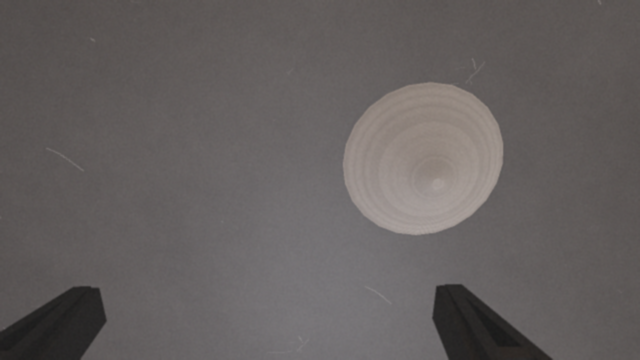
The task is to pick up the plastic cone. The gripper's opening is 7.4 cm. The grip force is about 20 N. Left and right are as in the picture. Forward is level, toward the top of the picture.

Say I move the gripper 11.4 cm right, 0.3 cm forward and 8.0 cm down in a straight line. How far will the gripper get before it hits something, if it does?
About 11.2 cm
